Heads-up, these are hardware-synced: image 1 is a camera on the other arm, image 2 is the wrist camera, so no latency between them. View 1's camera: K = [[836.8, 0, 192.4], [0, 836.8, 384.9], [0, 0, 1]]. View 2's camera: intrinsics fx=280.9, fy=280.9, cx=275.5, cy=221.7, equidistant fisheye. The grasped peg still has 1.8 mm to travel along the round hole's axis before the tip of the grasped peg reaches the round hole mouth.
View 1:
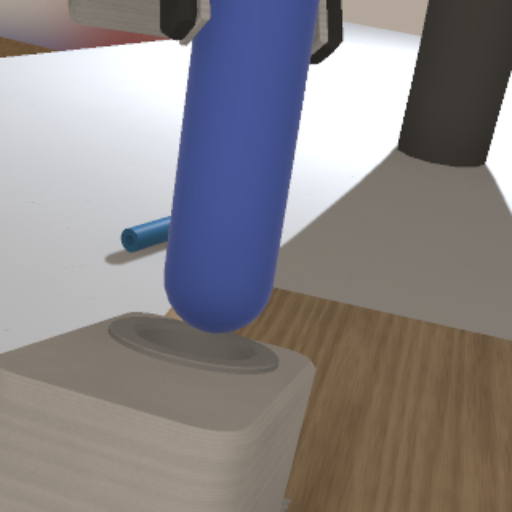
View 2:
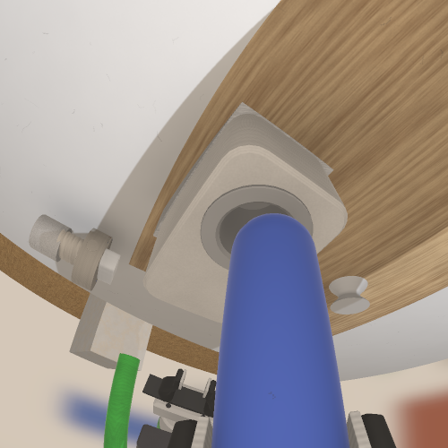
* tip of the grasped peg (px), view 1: (211, 330)
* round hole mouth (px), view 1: (195, 340)
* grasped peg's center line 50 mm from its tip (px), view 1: (241, 120)
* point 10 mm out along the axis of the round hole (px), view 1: (203, 299)
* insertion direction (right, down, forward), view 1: [-0.20, 0.94, 0.27]
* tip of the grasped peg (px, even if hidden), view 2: (272, 230)
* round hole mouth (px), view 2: (257, 237)
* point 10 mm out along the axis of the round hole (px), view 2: (258, 255)
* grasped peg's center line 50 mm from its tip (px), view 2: (277, 365)
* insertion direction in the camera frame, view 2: [-0.10, -0.59, 0.80]
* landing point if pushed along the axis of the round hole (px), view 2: (272, 226)
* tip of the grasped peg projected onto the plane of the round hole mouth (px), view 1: (209, 337)
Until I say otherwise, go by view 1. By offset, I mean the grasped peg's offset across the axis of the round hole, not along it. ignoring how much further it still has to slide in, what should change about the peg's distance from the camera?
make it closer
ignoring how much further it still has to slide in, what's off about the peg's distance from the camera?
it's too far
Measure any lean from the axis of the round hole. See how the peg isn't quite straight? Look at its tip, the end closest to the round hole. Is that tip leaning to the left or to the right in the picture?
Right
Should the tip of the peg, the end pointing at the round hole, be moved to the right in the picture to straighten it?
No
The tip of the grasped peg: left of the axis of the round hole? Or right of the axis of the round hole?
right
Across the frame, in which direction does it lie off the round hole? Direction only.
right
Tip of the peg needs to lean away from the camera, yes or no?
No
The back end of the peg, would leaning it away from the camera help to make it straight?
Yes
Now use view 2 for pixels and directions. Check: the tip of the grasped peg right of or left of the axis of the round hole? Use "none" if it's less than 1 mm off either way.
right
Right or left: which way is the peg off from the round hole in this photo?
It's off to the right.
